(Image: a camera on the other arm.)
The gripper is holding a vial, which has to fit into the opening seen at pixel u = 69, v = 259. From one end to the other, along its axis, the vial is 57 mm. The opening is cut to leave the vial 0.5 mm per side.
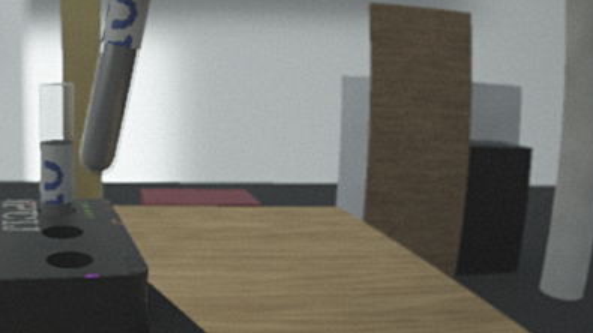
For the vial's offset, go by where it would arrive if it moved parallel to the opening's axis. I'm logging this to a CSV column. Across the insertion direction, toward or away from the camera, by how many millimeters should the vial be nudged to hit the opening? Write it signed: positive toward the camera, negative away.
17.6

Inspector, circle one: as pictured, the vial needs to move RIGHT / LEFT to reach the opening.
Left

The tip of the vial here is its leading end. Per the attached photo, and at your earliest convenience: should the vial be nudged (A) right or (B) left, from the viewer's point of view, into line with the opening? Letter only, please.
B

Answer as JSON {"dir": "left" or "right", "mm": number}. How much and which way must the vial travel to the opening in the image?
{"dir": "left", "mm": 5.0}

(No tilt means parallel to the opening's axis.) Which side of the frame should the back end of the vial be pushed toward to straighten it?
Left

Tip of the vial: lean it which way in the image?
Right

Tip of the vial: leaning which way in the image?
Left

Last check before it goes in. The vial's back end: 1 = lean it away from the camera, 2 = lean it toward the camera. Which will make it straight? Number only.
1

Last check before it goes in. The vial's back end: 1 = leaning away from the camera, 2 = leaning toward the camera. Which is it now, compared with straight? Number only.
2

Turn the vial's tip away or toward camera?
toward
